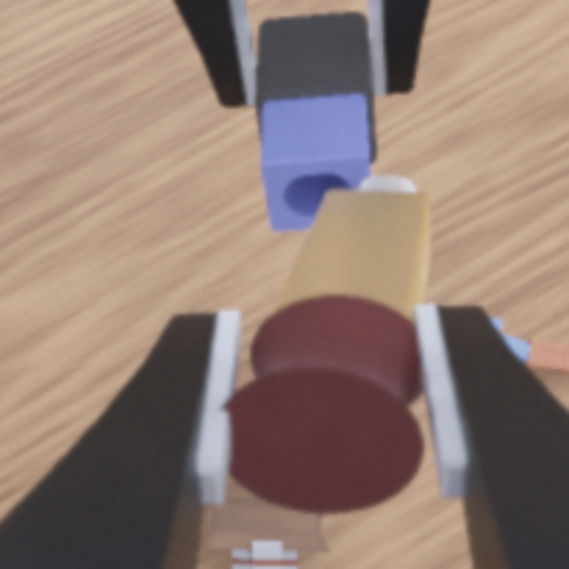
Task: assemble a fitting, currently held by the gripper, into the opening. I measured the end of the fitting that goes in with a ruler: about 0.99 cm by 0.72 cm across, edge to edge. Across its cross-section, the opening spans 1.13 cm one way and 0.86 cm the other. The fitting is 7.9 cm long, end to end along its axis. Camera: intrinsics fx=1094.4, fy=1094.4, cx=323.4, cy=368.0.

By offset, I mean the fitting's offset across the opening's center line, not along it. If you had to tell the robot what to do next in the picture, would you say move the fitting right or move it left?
I'd say move it left.
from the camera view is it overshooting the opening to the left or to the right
to the right
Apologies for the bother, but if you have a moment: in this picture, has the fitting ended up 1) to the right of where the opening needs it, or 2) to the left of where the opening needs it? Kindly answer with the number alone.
1
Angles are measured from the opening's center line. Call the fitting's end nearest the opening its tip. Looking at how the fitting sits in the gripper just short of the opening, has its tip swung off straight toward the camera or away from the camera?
Its tip has swung 23° away from the camera.
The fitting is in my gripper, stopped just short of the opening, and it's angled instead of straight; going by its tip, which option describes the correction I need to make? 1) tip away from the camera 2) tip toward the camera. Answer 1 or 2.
2
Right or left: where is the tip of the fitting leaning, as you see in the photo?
right
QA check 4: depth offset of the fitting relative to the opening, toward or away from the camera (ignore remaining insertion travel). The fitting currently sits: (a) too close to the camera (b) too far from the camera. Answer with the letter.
a
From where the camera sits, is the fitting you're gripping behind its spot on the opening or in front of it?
In front
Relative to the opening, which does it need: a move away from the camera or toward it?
away
